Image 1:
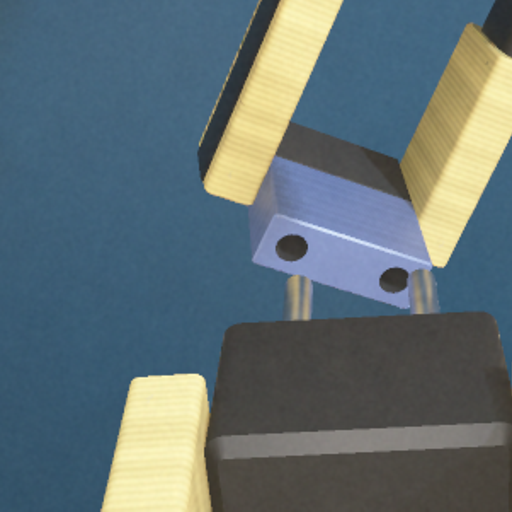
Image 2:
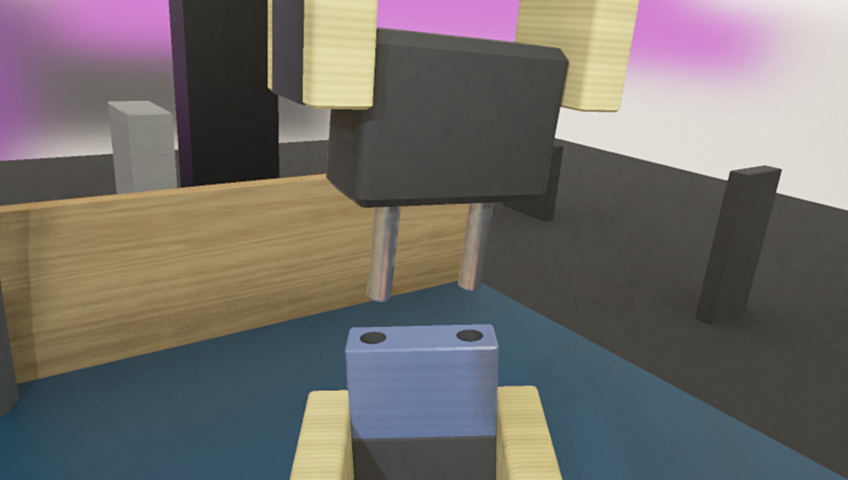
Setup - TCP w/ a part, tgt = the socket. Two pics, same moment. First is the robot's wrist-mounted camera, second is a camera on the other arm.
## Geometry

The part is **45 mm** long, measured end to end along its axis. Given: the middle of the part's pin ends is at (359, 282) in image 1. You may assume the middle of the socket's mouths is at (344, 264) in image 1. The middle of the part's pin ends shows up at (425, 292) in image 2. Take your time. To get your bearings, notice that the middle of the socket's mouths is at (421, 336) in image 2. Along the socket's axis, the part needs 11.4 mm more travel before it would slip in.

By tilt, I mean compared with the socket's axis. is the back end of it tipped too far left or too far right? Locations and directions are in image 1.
left

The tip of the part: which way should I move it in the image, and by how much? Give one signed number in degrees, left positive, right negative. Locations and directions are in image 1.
6°

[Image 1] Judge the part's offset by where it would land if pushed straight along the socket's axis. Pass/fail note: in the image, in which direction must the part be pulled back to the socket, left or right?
Left

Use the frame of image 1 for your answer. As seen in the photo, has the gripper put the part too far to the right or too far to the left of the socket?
It has put it too far to the right.

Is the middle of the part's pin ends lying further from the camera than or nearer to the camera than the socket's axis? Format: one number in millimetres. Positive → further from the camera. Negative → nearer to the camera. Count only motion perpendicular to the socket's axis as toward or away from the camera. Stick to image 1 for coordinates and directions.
-4.3

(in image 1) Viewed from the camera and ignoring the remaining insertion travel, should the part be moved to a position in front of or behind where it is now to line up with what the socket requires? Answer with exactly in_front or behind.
behind

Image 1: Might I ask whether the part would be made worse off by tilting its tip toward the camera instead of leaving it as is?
No

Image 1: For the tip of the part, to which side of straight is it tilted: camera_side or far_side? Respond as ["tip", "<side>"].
["tip", "far_side"]

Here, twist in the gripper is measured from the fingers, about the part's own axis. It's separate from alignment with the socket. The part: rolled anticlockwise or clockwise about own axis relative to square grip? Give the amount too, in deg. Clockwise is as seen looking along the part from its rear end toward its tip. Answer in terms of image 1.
0 deg

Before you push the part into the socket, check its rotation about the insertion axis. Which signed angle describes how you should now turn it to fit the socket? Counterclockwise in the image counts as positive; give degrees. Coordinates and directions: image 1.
-28°

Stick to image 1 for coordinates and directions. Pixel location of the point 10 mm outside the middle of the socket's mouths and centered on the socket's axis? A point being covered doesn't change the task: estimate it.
(351, 301)

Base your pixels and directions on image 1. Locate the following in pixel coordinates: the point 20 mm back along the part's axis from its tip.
(361, 361)

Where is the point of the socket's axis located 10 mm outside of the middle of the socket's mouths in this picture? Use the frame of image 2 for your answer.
(420, 289)

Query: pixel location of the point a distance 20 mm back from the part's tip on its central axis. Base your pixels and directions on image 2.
(438, 187)

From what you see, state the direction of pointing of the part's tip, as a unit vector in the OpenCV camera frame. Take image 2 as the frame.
[-0.11, 0.93, 0.34]

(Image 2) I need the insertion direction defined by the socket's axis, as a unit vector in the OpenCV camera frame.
[0.03, 0.94, 0.33]

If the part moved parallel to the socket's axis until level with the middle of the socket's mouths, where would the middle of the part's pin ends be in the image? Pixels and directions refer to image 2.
(426, 347)

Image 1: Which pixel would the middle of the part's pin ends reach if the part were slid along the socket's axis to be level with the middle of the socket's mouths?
(350, 240)

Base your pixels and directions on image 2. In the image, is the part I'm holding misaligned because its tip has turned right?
No

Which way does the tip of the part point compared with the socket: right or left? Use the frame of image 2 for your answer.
Left
